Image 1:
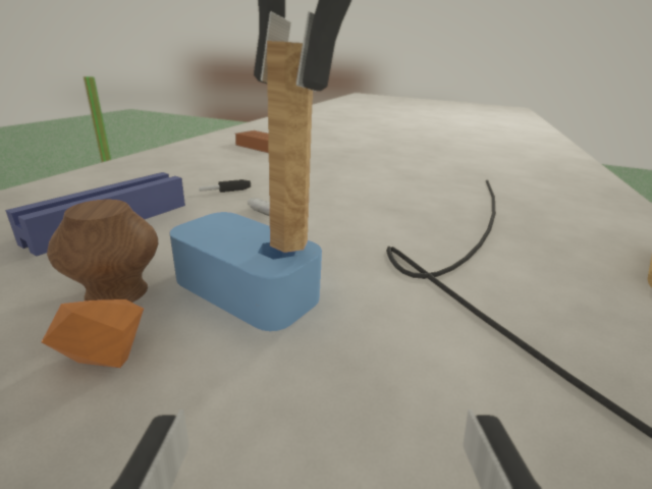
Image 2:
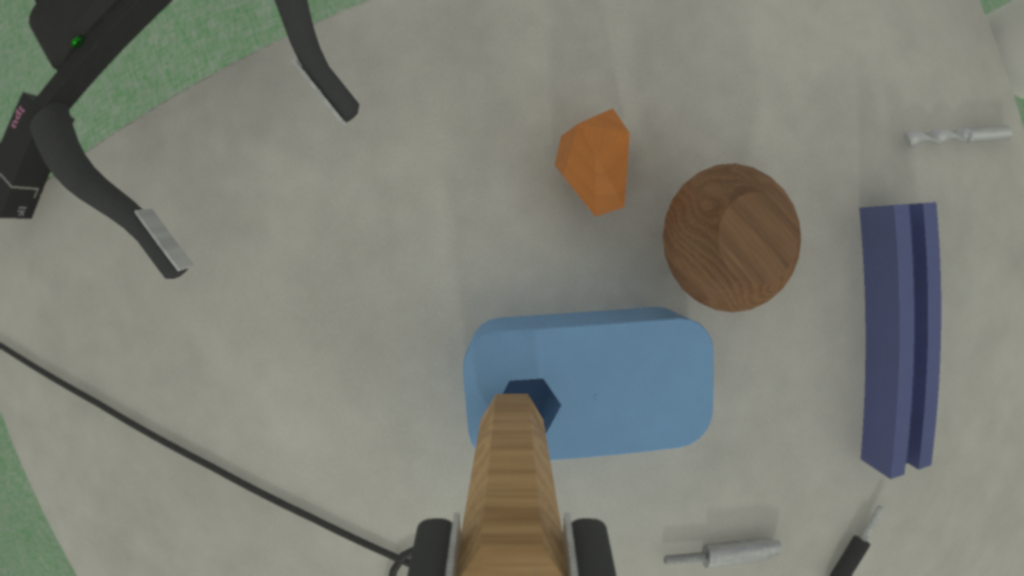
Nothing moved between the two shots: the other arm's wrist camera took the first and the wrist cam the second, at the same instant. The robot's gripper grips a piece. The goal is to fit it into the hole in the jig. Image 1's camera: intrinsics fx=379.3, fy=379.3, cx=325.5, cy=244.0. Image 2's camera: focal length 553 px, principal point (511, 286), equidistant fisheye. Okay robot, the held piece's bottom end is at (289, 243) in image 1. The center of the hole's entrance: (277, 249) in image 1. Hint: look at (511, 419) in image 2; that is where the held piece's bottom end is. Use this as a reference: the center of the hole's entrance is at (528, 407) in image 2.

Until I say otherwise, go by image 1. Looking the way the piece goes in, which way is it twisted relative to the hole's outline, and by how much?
Clockwise, 4°
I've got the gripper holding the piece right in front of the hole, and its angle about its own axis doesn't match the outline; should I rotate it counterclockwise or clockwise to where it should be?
Rotate it 4° counterclockwise.
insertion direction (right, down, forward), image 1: [-0.05, 0.89, 0.45]
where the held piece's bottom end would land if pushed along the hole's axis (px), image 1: (289, 251)
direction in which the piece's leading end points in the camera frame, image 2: [0.00, -0.08, 1.00]
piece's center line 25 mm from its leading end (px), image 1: (289, 194)
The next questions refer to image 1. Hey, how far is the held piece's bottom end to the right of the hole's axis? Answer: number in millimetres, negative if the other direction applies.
5
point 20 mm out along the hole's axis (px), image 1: (277, 211)
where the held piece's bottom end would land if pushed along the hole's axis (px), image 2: (511, 415)
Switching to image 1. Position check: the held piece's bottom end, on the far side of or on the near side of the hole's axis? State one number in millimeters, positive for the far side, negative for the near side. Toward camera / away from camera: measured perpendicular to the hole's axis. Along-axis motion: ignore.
-2
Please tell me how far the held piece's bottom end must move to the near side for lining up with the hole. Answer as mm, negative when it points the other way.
-2
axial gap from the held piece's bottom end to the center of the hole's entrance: 4 mm
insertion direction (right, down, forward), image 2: [0.00, -0.08, 1.00]
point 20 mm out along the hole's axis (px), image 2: (530, 428)
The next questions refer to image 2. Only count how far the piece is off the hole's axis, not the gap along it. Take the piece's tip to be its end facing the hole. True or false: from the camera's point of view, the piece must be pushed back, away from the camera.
False
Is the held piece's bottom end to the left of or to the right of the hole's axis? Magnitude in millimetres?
left, 5 mm
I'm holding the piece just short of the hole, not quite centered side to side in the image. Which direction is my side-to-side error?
Leftward.
